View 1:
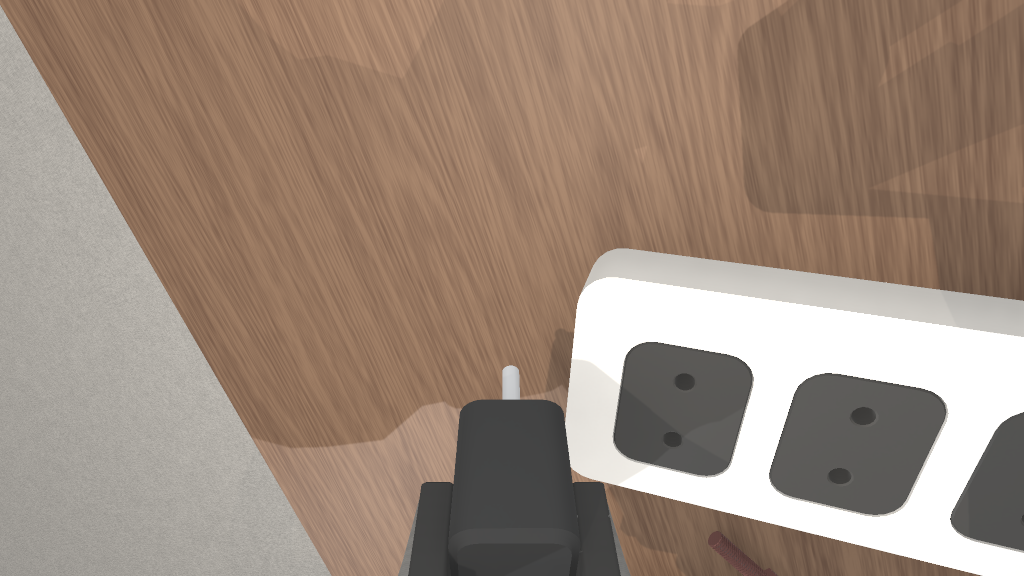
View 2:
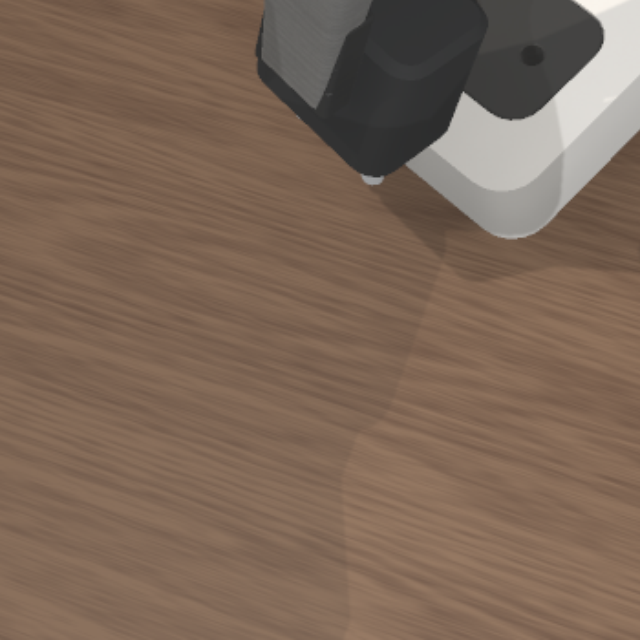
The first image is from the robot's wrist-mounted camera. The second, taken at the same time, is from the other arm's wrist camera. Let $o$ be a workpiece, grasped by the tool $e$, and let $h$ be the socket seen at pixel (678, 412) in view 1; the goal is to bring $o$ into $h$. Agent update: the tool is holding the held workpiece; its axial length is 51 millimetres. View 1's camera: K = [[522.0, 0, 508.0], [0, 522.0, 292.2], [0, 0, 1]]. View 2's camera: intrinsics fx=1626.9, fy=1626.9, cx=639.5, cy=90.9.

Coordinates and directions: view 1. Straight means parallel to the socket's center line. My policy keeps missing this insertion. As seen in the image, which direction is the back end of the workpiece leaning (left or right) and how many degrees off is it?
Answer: Right, 19 degrees

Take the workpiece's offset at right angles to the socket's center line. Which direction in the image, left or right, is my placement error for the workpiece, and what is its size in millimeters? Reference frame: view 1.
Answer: Left, 44 mm

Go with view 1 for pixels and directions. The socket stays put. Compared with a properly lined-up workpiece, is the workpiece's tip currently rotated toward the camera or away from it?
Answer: The tip is rotated 8° toward the camera.
